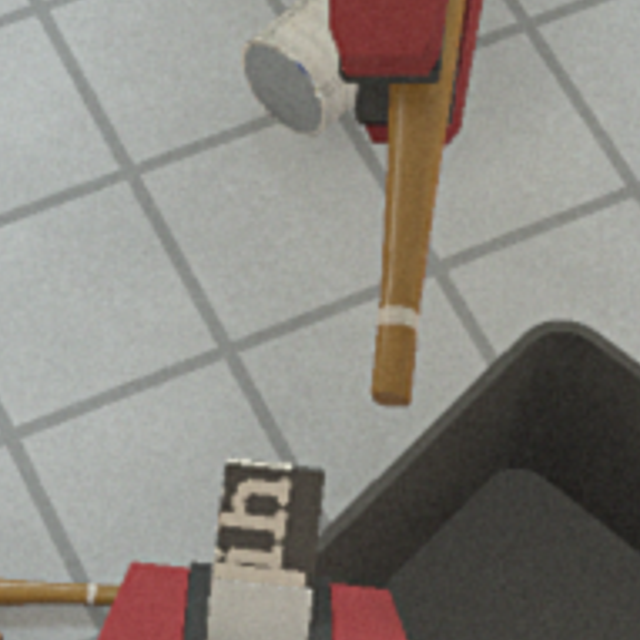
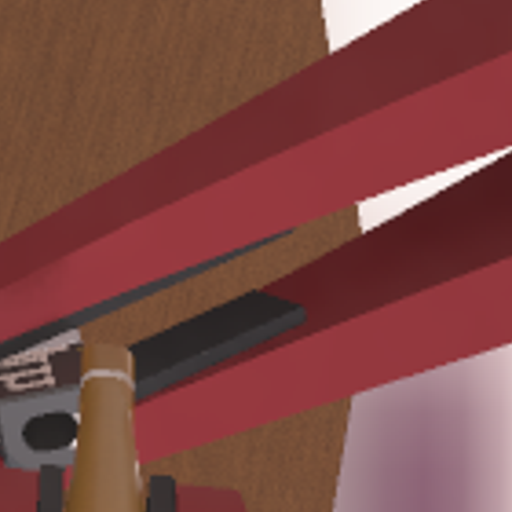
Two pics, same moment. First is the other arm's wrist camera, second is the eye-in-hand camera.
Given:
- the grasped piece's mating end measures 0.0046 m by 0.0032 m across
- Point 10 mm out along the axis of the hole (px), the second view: (62, 477)
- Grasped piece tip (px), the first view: (390, 400)
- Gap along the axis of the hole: 6.0 mm
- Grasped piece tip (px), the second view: (107, 359)
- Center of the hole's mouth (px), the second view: (50, 431)
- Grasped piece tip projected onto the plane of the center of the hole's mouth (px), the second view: (98, 334)
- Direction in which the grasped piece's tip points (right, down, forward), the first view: [-0.11, 0.98, -0.19]
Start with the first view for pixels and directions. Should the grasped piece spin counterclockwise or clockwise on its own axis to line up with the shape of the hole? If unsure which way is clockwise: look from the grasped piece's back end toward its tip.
Counterclockwise
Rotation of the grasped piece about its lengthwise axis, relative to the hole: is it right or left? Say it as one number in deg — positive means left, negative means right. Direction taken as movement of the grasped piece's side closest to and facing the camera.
15
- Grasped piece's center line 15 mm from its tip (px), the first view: (407, 225)
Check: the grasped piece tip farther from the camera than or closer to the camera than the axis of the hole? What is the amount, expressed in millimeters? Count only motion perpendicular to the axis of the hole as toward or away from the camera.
5.3 mm closer
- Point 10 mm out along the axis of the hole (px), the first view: (286, 350)
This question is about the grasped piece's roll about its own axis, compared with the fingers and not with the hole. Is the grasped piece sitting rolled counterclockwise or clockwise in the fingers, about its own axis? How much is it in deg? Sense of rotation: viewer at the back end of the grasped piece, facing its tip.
0°
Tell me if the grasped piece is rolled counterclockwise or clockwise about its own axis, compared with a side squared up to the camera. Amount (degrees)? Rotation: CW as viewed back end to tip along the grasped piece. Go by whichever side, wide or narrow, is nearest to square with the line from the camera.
Hard to tell from this view: probably between 27° clockwise and 1° counterclockwise. I'd look again from closer, or from another side.
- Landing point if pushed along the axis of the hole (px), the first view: (382, 473)
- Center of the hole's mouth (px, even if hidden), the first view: (273, 468)
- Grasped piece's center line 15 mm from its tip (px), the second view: (105, 432)
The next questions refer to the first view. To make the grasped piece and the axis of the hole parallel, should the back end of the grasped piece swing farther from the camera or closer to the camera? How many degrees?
8° closer
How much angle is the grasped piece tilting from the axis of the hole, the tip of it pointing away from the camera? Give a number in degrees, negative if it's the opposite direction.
-8
